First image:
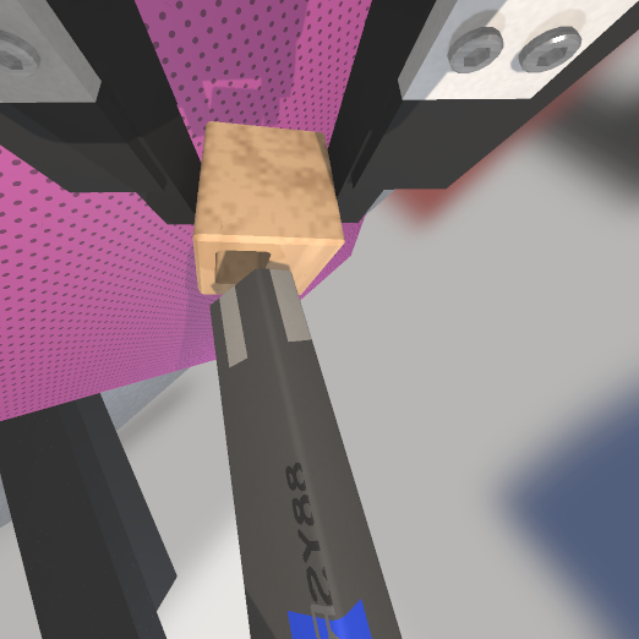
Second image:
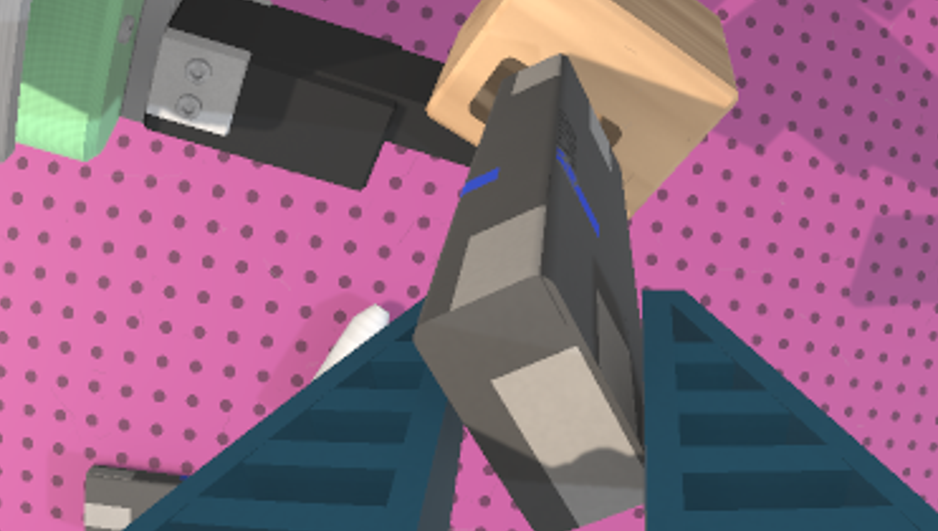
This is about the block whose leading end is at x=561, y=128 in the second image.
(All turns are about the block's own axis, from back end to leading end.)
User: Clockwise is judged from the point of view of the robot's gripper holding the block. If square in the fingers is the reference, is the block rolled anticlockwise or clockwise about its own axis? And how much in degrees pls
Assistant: Anticlockwise, 24°
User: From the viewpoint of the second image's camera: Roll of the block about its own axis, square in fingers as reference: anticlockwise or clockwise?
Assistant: Anticlockwise
